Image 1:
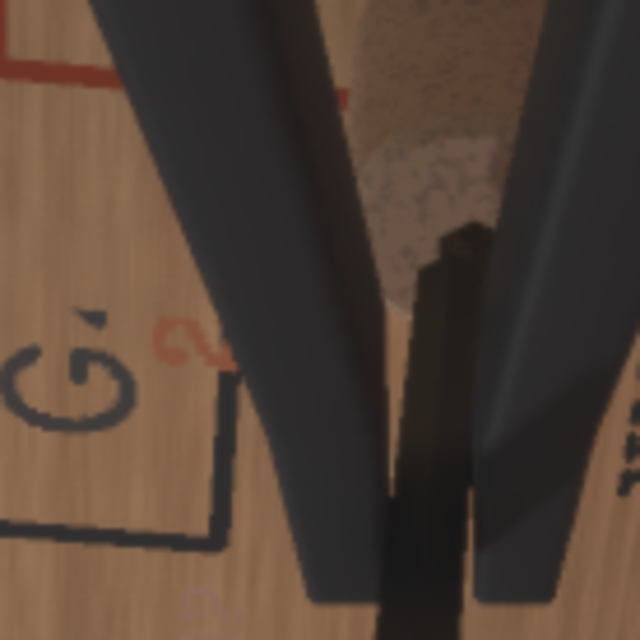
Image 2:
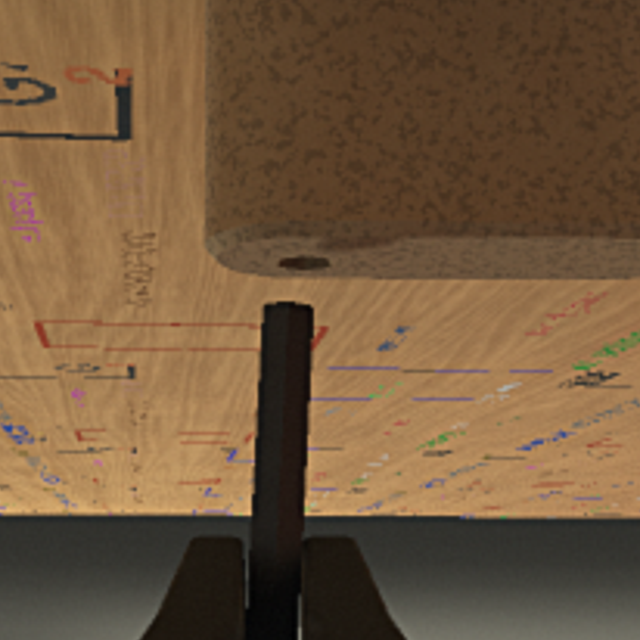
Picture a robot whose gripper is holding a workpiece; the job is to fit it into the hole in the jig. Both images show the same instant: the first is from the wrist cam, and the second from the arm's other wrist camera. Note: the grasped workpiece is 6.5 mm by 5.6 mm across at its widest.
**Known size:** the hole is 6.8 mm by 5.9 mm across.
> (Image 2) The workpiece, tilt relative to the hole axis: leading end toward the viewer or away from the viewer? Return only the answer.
away
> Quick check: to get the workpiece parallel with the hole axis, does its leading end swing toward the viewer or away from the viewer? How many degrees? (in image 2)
toward, 3°
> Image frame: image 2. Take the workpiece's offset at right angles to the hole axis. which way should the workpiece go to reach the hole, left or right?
right
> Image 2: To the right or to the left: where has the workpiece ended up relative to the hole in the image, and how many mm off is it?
To the left, 1.9 mm
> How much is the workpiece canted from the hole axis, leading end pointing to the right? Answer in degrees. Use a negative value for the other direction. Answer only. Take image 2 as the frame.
3
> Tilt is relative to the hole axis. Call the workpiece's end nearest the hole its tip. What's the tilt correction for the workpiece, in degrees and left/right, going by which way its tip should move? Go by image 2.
3° left
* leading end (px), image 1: (451, 284)
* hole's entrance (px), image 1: (473, 254)
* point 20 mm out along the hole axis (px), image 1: (476, 384)
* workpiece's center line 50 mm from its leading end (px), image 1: (418, 636)
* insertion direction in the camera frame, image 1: [0.00, -0.61, 0.79]
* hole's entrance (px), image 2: (305, 263)
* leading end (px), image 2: (288, 307)
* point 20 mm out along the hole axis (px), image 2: (305, 443)
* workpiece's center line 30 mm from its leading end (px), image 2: (274, 581)
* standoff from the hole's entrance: 5.0 mm
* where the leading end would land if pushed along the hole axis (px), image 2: (288, 263)
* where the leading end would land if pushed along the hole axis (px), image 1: (451, 254)
